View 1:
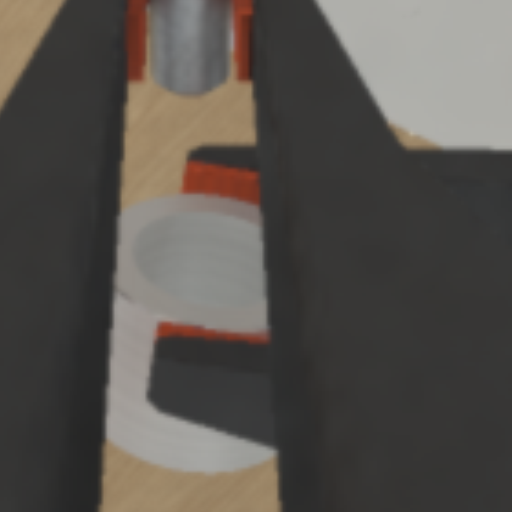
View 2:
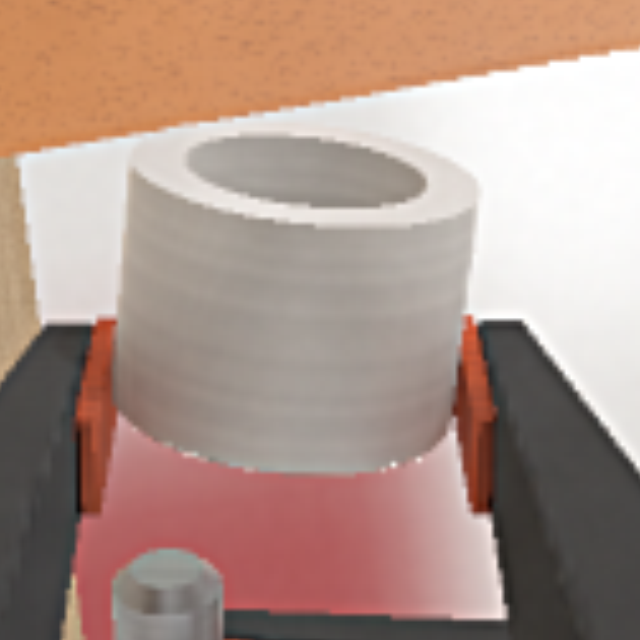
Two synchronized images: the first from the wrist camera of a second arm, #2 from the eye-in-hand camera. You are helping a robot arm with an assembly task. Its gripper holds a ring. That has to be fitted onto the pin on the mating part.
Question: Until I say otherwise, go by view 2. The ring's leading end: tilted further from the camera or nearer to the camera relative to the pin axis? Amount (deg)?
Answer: nearer, 7°
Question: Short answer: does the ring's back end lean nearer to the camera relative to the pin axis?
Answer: no
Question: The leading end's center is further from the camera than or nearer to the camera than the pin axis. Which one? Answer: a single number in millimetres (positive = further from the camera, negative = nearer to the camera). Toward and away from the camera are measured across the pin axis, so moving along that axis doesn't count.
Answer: -3.9
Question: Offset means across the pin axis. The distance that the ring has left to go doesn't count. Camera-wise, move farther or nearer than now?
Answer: Farther
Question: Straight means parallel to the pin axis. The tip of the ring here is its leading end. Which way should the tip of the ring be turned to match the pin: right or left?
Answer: Right
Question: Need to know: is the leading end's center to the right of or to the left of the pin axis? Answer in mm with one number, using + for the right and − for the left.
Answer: +9.6
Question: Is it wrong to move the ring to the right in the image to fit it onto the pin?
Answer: Yes
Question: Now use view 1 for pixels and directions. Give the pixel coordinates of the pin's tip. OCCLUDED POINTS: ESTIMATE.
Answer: [190, 82]
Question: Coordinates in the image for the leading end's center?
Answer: [212, 257]
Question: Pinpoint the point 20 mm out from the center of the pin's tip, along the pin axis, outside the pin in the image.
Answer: [190, 219]
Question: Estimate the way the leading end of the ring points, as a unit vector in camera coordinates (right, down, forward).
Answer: [0.13, -0.91, -0.38]
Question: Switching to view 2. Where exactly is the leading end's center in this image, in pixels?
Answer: [280, 406]
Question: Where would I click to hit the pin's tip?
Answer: [166, 568]
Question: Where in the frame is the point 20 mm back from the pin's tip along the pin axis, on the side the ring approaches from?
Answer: [159, 357]
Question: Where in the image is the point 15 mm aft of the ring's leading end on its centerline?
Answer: [300, 226]
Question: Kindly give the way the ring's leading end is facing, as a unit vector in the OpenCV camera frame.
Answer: [-0.11, 0.94, 0.33]
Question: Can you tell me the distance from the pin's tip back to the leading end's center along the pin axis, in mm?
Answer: 17.5 mm
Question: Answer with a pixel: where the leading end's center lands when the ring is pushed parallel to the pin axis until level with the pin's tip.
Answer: [281, 591]
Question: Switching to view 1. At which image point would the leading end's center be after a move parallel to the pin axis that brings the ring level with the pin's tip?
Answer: [213, 133]
